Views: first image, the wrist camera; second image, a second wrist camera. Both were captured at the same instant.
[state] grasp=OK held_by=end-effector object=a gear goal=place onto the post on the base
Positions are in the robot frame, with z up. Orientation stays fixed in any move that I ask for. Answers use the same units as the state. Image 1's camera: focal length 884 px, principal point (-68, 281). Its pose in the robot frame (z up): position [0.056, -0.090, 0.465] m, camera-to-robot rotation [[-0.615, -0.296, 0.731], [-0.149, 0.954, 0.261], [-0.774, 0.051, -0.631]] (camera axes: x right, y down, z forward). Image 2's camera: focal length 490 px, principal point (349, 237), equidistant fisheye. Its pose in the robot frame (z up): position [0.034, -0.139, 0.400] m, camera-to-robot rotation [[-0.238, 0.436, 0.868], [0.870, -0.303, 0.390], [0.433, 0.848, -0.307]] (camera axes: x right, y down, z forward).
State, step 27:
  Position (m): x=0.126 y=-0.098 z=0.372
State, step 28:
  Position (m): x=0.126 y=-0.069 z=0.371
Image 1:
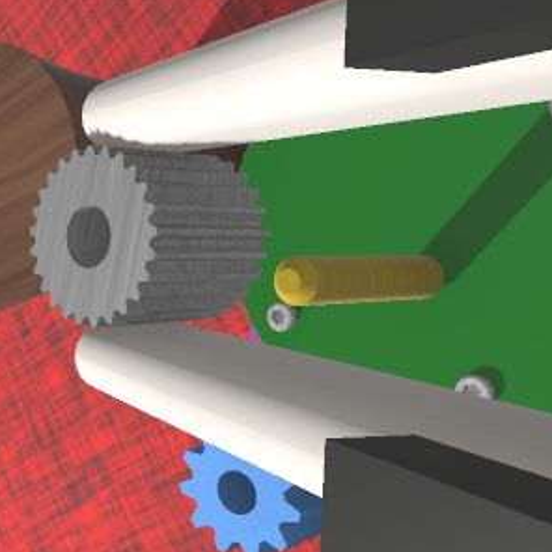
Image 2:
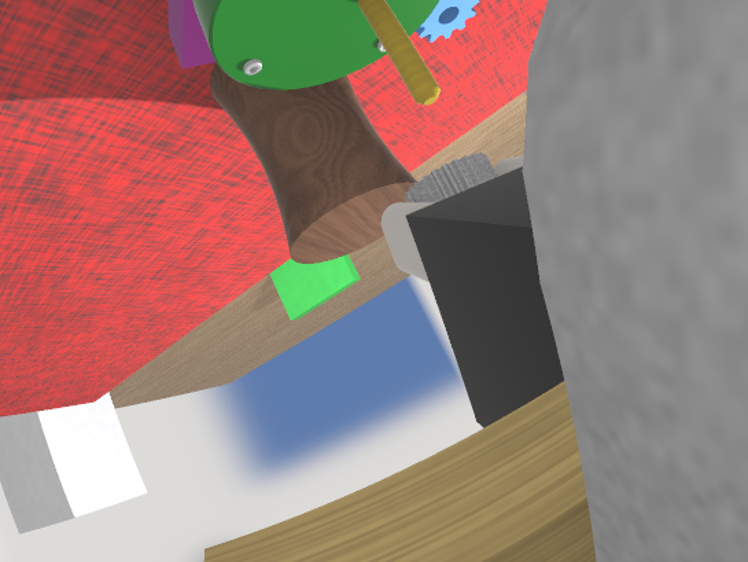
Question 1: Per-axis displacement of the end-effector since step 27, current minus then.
x=0.000 y=0.029 z=-0.001
